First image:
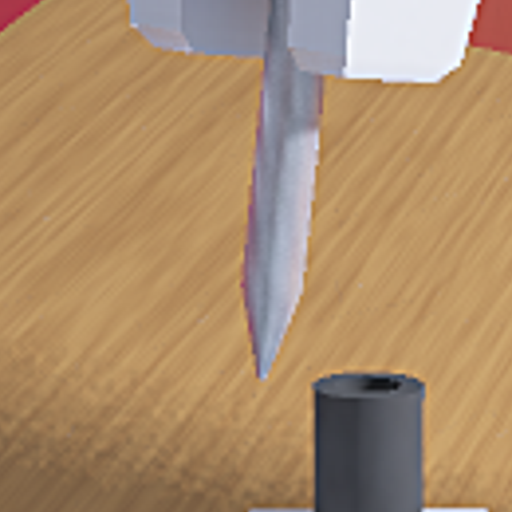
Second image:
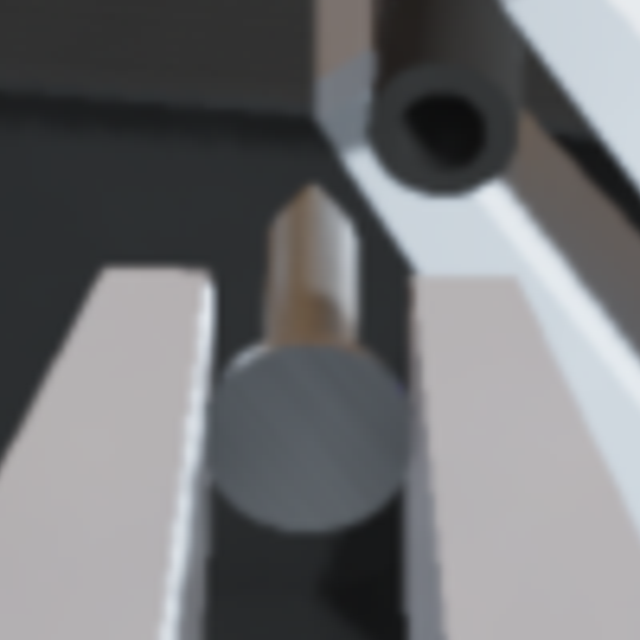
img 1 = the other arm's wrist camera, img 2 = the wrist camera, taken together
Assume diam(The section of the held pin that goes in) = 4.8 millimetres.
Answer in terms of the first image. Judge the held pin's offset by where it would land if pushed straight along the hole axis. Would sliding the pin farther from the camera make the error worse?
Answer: Yes

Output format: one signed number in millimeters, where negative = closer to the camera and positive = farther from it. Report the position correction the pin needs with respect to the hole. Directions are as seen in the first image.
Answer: -1.5

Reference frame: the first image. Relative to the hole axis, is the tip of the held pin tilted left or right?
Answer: left

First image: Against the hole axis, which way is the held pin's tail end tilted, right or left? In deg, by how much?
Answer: 7° right

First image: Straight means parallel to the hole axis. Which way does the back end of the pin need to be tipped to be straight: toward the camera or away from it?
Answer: The back end needs to be tipped toward the camera.

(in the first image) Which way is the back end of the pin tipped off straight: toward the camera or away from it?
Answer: The back end is tipped away from the camera.

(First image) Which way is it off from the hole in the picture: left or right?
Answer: Left

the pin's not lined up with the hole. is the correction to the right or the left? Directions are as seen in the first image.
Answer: to the right

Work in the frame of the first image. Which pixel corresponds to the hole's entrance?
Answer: (368, 384)

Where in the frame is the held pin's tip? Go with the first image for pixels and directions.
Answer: (261, 378)

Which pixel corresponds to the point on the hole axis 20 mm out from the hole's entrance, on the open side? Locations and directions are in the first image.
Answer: (369, 127)

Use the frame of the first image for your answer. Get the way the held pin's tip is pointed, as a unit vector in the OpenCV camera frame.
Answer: [-0.12, 0.95, 0.30]

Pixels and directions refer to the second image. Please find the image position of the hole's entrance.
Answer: (442, 131)

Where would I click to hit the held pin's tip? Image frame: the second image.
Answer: (312, 189)

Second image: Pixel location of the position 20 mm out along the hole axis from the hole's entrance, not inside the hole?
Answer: (425, 311)

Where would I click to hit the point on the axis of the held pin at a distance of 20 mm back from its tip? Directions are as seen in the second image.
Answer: (309, 341)

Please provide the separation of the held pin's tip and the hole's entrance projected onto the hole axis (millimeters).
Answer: 0.2

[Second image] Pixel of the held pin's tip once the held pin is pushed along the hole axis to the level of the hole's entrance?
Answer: (312, 188)

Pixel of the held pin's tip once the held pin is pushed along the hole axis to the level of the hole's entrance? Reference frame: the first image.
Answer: (261, 380)
